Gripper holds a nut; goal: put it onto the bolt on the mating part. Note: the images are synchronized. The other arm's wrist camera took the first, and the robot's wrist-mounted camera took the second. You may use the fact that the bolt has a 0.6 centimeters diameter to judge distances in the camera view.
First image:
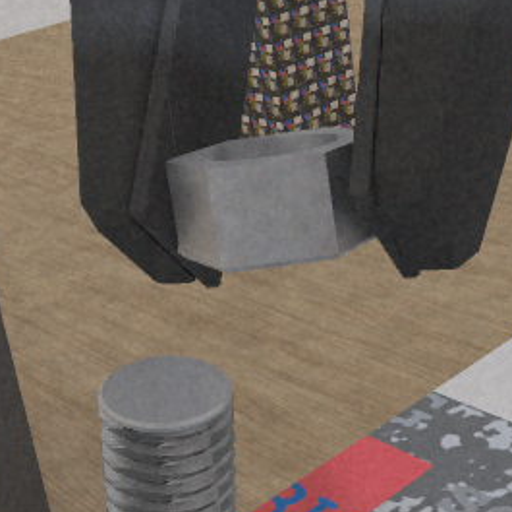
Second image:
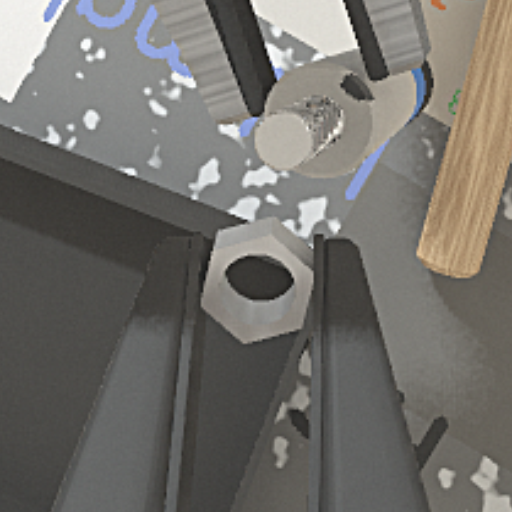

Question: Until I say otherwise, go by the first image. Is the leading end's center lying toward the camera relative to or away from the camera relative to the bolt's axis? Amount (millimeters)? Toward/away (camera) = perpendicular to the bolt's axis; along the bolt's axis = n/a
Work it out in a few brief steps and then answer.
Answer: The first image: leading end at (285, 244), bolt at (165, 387)
The second image: leading end at (261, 267), bolt at (282, 141)
Let g be the gap along the axis, d the offset away from the first image's camera, and s the offset to the right in the first image
s ≈ 5.7 mm
In the first image it looks 6.8 mm out along the axis: 0.85 g + 0.52 d - 0.04 s = 6.8
In the second image it looks 9.6 mm across the axis (down is positive): 0.99 d - 0.17 s = 9.6
Solving: g = 1.7 mm, d = 10.7 mm
So: away, 10.7 mm

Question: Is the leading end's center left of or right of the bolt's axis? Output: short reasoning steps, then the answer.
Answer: Leading end at (285, 244), bolt at (165, 387)
Gap along the axis ≈ 1.7 mm
Pushed straight on, it lands at (285, 274)
Its miss has a component of 121.2 px right
Scale that way ≈ 21.14 px/mm
Offset = 121.2 / 21.14 = 5.7 mm
So: right

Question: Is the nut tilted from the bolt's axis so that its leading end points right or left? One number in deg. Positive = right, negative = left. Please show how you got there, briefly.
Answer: Leading end at (285, 244)
10 mm back along its center line: (256, 48)
If it were straight, that would be at (285, 53)
The difference has a component of 27.5 px left
At about 20.59 px/mm, that's 27.5 / 20.59 = 1.3 mm
Its rear end leans asin(1.3 / 10) = 7° that way, so its leading end points right
So: 7

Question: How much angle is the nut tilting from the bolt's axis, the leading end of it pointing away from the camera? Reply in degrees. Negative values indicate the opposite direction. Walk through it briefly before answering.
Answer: If it were straight, the nut would be seen about 65° from end-on
It's seen about 78° from end-on
Its rear end leans 78 - 65 = 13° away from the camera, so its leading end points toward the camera
So: -13
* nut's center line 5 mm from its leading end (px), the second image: (257, 289)
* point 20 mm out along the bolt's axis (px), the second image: (220, 175)
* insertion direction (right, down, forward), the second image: [0.20, -0.05, 0.98]
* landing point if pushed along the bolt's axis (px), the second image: (265, 263)
